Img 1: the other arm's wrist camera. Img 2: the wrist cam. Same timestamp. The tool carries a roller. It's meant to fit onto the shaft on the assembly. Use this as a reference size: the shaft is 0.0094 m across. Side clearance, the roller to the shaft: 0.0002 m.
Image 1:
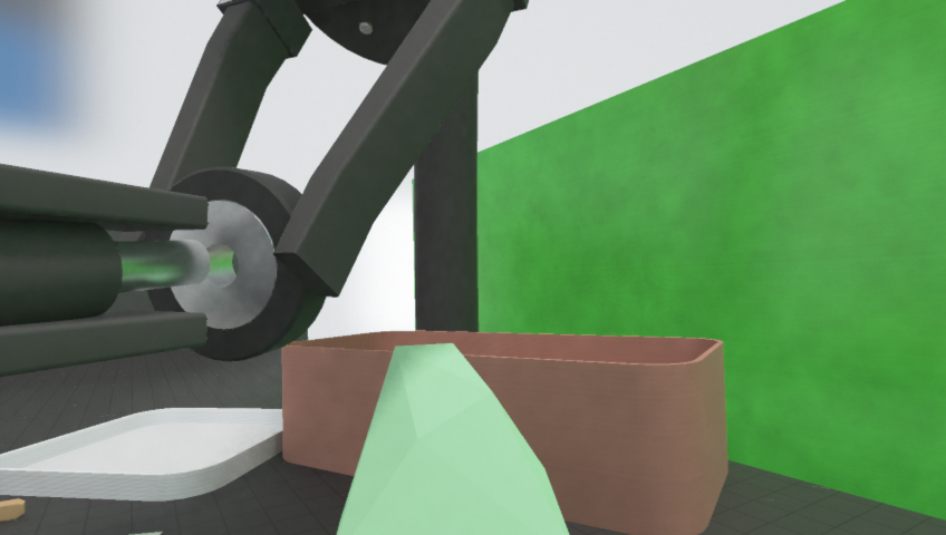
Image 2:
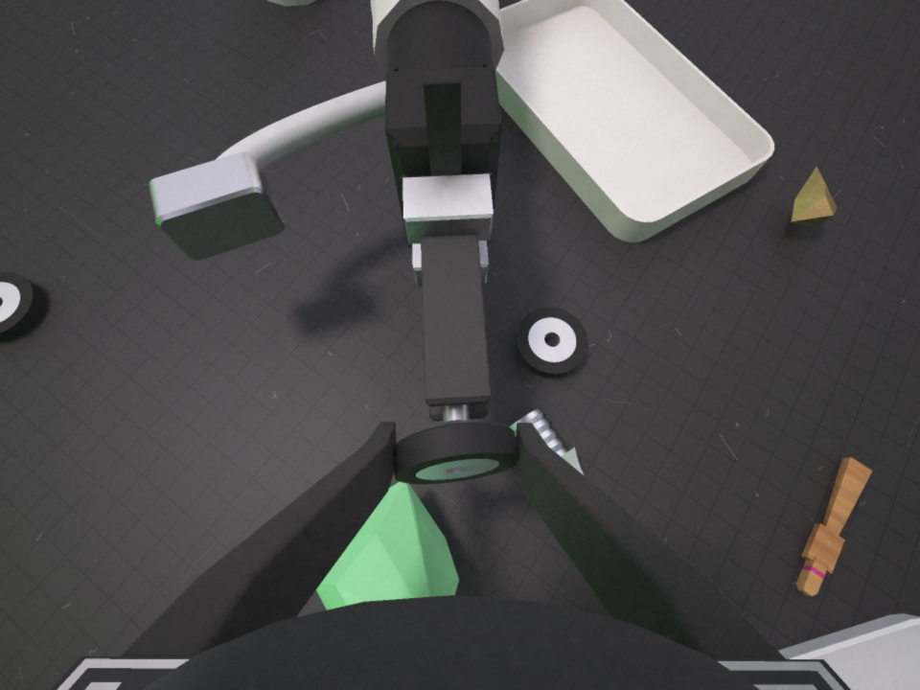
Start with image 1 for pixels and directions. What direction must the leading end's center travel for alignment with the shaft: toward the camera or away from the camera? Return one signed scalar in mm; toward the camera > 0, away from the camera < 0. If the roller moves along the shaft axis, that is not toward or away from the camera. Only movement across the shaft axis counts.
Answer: -1.2

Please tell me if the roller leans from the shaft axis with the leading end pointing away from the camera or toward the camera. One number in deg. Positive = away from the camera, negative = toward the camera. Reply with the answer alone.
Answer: -5

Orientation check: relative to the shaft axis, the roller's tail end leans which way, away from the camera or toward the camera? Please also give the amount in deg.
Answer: away, 5°
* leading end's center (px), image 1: (219, 265)
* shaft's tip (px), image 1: (192, 262)
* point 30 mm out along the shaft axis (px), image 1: (286, 255)
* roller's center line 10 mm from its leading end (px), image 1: (249, 262)
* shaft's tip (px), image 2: (456, 423)
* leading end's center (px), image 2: (453, 441)
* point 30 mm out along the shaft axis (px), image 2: (461, 512)
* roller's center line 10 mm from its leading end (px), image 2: (457, 469)
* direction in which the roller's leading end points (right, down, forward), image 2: [-0.14, -0.89, 0.44]
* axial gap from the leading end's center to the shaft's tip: 5.9 mm
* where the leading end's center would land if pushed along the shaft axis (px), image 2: (453, 424)
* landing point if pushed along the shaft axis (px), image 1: (197, 267)
